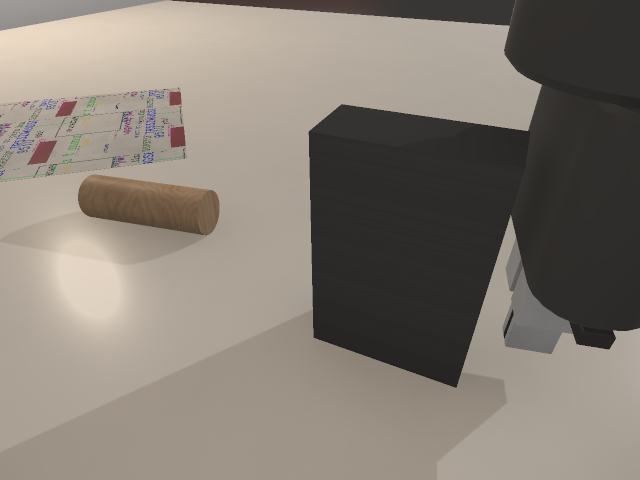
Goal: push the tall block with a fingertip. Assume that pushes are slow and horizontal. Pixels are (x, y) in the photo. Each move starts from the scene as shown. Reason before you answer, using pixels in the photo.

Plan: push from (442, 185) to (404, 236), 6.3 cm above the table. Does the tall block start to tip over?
Center of mass: (402, 253)
The push is 6.3 cm up, and the edge of the base is 1.5 cm past the center of mass.
Tipping takes table friction over about 0.2, and most tables have more.
Answer: Yes.

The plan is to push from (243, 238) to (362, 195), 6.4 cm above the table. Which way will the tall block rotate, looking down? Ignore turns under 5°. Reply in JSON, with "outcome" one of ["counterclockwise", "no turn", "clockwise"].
Center of mass: (402, 253)
Looking along the push, its line passes 3.2 cm left of the center of mass.
Pushing on the left turns it clockwise.
Answer: {"outcome": "clockwise"}
